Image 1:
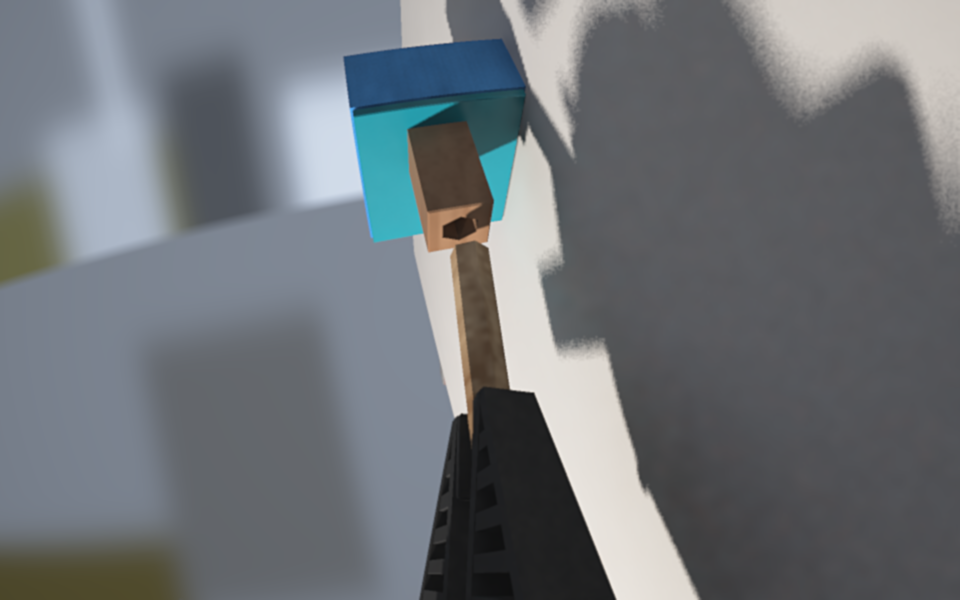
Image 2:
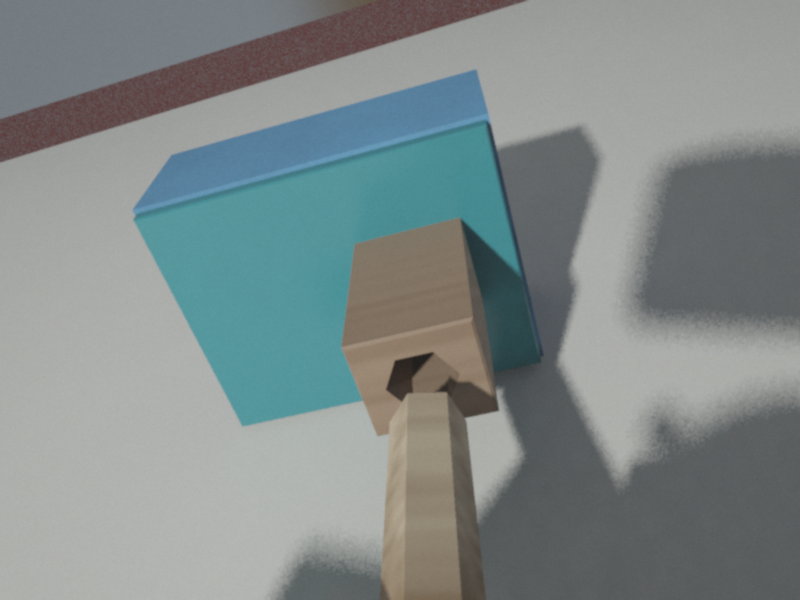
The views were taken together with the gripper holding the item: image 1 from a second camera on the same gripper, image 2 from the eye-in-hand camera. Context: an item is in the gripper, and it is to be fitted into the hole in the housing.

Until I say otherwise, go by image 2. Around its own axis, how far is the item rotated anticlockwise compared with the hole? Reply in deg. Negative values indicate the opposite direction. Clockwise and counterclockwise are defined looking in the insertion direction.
-14
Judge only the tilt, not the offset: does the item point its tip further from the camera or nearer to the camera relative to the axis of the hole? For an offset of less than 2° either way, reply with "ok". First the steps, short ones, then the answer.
If it were straight, the item would be seen about 42° from end-on
It's seen about 34° from end-on
Its tail end leans 42 - 34 = 8° nearer to the camera, so its tip points further from the camera
Answer: Further
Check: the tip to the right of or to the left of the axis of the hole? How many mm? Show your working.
Tip at (428, 421), hole at (422, 381)
Gap along the axis ≈ 7.4 mm
Pushed straight in, it lands at (426, 384)
Its miss has a component of 4.2 px to the right
Scale that way ≈ 7.5 px/mm
Offset = 4.2 / 7.5 = 0.6 mm
Answer: Right, 0.6 mm
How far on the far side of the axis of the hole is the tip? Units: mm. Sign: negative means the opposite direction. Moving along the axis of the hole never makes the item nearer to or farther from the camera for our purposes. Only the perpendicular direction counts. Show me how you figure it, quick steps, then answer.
Image 2: tip at (428, 421), hole at (422, 381)
Image 1: tip at (469, 251), hole at (459, 228)
Let g be the gap along the axis, d the offset away from image 2's camera, and s the offset to the right in image 2
s ≈ 0.6 mm
In image 2 it looks 4.9 mm out along the axis: 0.63 g + 0.78 d = 4.9
In image 1 it looks 0.6 mm across the axis (right is positive): 0.91 d + 0.43 s = 0.6
Solving: g = 7.3 mm, d = 0.4 mm
Answer: 0.4
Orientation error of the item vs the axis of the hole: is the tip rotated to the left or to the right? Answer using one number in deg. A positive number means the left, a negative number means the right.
0
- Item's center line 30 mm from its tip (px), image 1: (484, 368)
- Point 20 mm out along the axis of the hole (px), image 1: (479, 298)
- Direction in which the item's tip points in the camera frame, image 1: [-0.13, -0.88, 0.47]
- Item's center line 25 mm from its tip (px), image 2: (431, 569)
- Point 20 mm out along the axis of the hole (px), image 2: (425, 495)
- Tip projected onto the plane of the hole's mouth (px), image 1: (462, 227)
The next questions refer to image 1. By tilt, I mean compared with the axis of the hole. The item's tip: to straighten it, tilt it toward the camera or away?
Toward, by 3°.
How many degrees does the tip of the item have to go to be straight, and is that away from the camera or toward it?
3°, toward the camera
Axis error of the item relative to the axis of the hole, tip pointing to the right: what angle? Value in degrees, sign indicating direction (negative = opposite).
7
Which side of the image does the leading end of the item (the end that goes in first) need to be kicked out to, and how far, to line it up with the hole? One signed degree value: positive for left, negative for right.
7°
